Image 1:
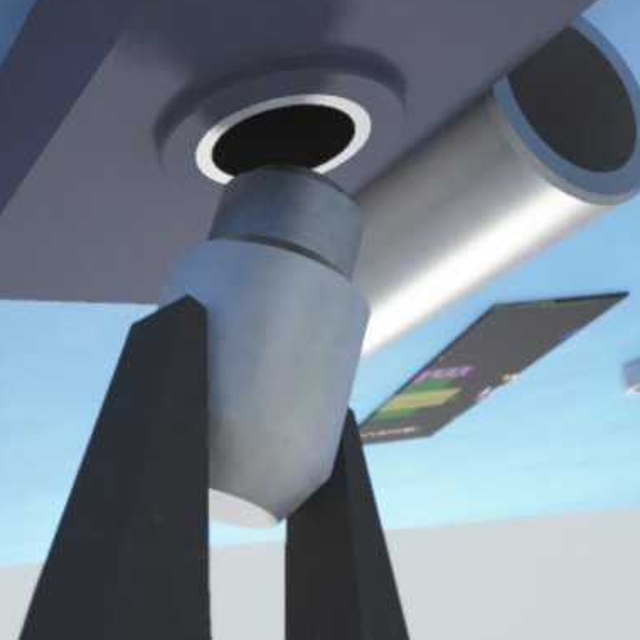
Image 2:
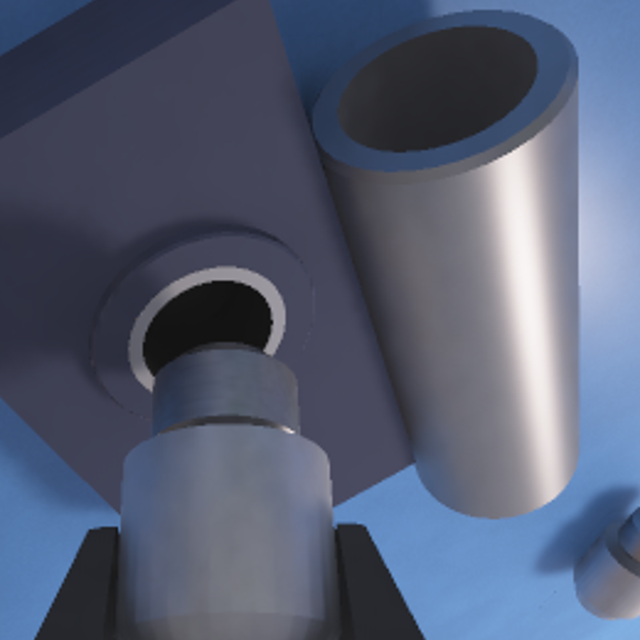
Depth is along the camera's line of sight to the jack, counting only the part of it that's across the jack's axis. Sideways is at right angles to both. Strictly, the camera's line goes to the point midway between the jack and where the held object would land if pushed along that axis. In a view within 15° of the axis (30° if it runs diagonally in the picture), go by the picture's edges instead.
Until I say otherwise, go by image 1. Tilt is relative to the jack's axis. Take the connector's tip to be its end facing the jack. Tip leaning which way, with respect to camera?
Away from the camera.
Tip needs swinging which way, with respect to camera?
Toward the camera.
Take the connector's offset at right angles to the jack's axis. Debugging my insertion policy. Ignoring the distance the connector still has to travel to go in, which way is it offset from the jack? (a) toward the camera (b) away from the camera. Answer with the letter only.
a
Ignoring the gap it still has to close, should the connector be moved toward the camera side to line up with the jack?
No
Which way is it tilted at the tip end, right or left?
right
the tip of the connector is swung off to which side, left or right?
right
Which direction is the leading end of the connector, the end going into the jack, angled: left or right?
right
